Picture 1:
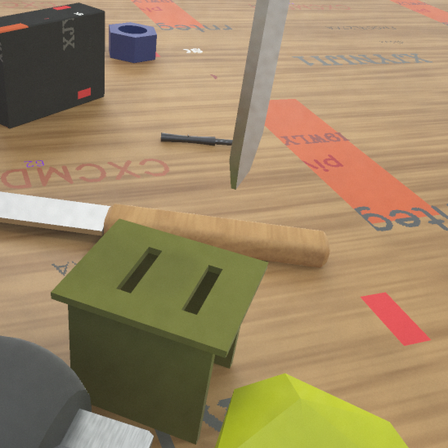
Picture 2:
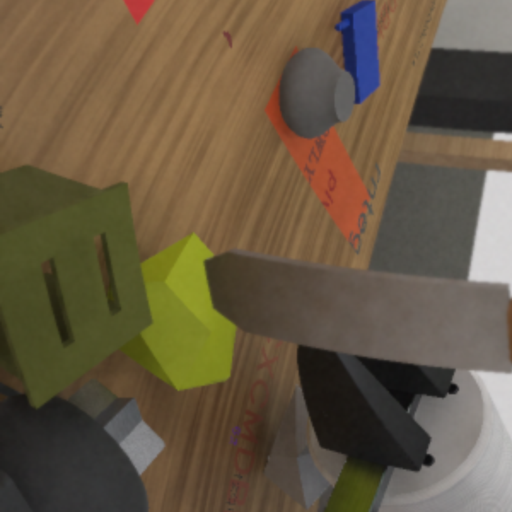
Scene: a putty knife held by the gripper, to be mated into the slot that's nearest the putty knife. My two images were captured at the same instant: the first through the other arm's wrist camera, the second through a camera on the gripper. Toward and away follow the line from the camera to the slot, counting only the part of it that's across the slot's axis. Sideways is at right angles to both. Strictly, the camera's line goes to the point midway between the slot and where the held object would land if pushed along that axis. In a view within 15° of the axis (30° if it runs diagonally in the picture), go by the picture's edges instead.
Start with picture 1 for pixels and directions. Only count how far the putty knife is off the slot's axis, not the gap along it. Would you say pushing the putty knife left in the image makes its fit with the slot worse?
No
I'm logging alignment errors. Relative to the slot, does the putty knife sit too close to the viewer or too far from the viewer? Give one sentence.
It sits too far from the viewer.
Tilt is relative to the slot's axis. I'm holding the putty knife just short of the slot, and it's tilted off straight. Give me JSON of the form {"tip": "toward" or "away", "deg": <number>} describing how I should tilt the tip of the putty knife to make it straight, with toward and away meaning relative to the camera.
{"tip": "away", "deg": 2}
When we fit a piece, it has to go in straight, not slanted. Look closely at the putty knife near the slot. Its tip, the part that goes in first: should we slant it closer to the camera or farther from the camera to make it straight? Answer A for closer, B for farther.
B
